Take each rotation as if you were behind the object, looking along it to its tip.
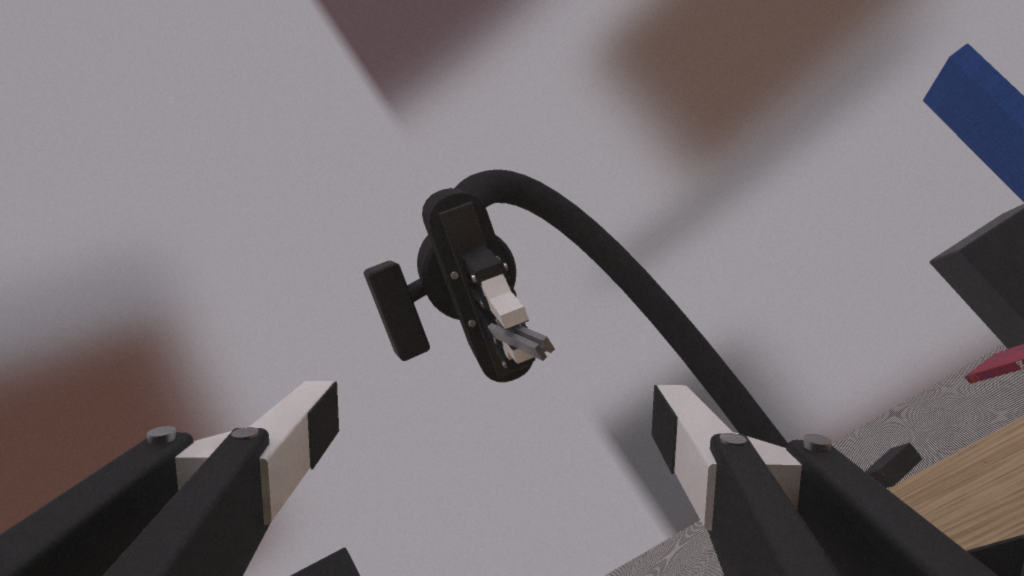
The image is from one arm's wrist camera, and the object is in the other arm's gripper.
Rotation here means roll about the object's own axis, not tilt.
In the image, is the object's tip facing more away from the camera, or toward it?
toward
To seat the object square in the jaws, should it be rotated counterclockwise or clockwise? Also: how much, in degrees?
16° counterclockwise
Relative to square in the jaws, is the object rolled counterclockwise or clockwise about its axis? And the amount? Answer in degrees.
16° clockwise
